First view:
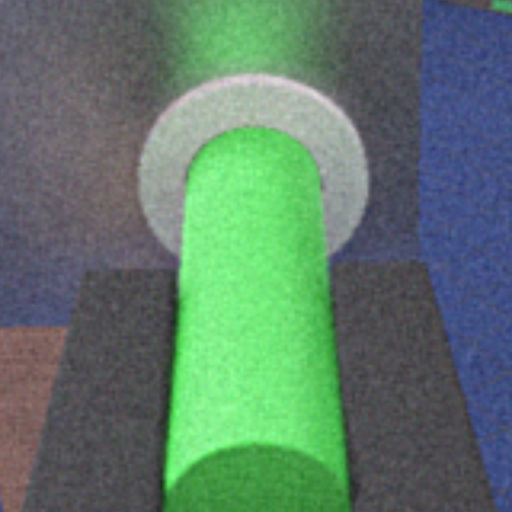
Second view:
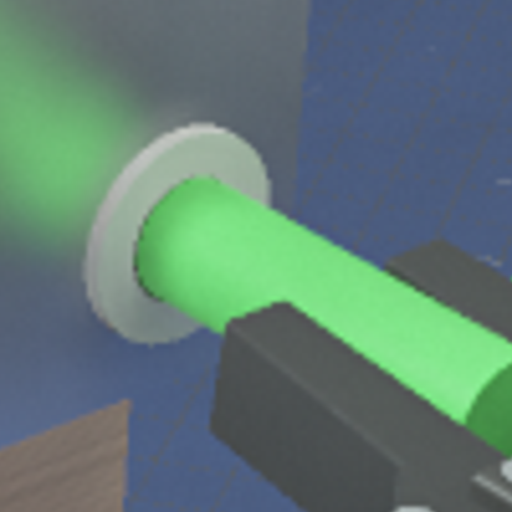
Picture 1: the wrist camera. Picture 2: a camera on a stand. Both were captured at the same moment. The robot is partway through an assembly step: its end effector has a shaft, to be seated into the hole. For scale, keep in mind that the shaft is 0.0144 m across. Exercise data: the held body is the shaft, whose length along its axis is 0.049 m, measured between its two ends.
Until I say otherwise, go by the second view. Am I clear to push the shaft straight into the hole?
Yes. It's lined up and straight, so slide it straight in.
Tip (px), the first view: (253, 185)
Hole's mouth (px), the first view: (253, 186)
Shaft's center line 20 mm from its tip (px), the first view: (254, 293)
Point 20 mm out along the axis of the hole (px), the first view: (254, 294)
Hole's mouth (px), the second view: (184, 239)
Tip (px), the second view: (186, 237)
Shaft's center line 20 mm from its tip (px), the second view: (312, 310)
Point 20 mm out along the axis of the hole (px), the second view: (310, 311)
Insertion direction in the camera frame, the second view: [-0.70, -0.39, 0.60]
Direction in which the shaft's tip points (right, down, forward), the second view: [-0.70, -0.39, 0.60]
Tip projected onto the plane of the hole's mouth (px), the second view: (185, 237)
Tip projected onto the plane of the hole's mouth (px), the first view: (253, 184)
